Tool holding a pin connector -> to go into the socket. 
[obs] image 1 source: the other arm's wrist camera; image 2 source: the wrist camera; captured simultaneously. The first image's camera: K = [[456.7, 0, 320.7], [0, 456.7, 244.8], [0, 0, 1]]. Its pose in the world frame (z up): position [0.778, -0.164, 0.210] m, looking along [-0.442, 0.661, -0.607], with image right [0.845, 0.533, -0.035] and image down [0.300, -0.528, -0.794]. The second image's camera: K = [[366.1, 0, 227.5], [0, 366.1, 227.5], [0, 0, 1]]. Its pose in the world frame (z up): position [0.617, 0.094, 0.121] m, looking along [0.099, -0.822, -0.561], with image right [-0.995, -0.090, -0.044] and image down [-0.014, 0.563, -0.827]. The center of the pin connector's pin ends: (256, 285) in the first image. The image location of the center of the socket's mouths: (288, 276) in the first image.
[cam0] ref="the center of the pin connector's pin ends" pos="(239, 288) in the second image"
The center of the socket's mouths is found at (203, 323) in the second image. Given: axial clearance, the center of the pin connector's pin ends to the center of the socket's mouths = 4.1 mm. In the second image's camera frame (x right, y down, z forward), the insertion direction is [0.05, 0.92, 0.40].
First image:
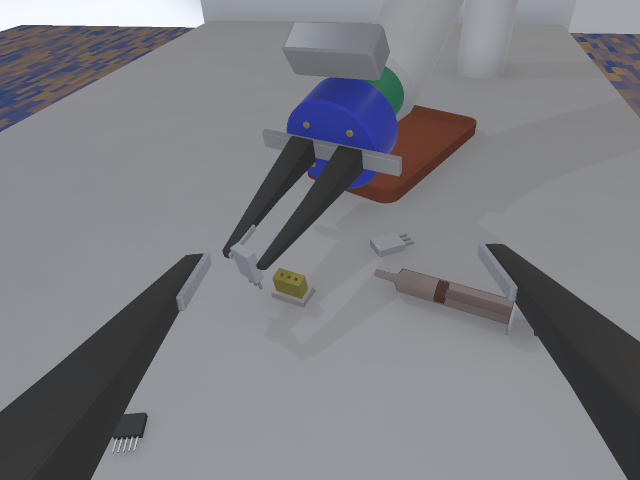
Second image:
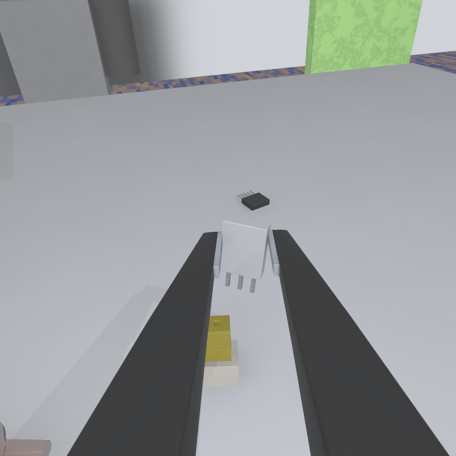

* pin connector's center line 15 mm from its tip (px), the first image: (249, 267)
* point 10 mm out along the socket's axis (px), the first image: (285, 266)
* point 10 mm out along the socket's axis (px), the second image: (201, 300)
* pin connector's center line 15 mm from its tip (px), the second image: (243, 256)
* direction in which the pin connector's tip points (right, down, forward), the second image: [-0.07, 0.88, 0.46]
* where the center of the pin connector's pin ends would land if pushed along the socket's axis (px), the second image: (240, 297)
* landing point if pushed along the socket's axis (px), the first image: (257, 289)

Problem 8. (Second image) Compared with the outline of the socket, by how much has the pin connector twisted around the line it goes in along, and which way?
Clockwise, 18°.

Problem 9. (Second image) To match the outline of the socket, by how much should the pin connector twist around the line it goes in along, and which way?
Anticlockwise, 18°.

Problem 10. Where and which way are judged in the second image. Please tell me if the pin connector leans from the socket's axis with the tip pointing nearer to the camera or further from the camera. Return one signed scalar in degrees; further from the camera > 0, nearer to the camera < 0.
5

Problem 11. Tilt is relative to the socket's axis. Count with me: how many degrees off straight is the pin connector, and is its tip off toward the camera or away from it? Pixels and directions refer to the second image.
5 degrees, away from the camera.

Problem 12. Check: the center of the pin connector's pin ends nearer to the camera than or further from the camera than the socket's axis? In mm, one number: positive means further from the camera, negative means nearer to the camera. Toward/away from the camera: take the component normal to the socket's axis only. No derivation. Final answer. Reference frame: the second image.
15.1

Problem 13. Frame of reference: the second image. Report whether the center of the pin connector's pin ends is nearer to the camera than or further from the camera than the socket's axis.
further

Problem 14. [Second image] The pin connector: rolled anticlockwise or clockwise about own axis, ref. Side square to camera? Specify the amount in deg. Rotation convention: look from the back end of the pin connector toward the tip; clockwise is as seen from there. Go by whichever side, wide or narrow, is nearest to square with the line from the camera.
12° clockwise

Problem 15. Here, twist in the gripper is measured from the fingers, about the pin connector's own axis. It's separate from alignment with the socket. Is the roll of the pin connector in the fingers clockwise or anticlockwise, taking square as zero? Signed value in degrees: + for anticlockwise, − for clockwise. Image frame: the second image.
-16

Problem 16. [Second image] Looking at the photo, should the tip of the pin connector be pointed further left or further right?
It should be pointed further right.

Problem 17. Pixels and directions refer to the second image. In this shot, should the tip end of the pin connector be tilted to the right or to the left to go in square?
It should be tilted to the right.

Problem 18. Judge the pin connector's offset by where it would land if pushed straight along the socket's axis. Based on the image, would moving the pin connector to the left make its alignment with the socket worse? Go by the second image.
No

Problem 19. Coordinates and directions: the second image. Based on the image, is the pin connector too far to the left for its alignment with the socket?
No

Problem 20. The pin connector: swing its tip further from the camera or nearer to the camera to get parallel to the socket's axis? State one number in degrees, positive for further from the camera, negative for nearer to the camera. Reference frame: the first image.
8

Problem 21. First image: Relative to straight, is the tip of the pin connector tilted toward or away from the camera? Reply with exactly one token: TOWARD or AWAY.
TOWARD
